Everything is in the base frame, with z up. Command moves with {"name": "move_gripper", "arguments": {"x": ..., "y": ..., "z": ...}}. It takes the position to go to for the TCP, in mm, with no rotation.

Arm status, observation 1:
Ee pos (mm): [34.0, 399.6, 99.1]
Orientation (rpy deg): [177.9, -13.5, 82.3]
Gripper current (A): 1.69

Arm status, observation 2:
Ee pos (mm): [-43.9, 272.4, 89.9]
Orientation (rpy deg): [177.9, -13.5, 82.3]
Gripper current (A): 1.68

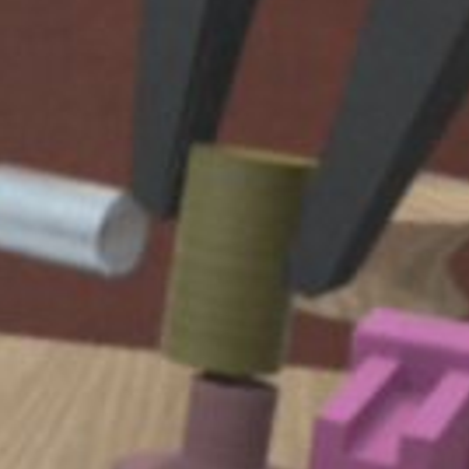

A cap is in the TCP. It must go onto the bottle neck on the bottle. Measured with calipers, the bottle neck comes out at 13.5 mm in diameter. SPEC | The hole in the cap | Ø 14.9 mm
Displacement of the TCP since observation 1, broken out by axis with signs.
[-77.9, -127.2, -9.2]
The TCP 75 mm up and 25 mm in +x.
{"name": "move_gripper", "arguments": {"x": -18.9, "y": 272.4, "z": 164.9}}
